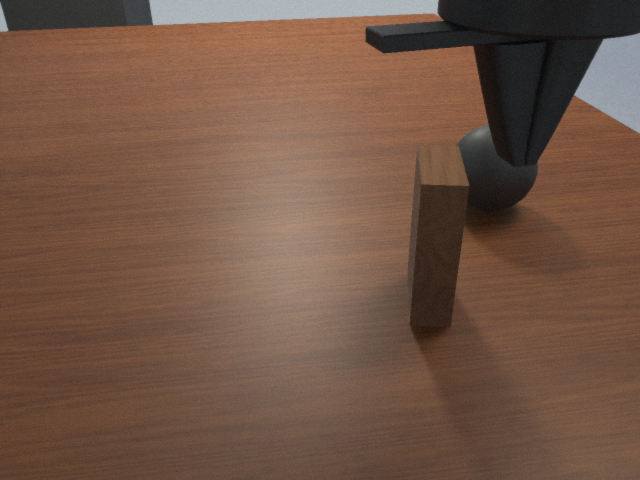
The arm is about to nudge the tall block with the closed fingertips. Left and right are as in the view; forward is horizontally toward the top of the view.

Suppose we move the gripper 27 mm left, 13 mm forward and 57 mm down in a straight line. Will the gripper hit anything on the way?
Yes
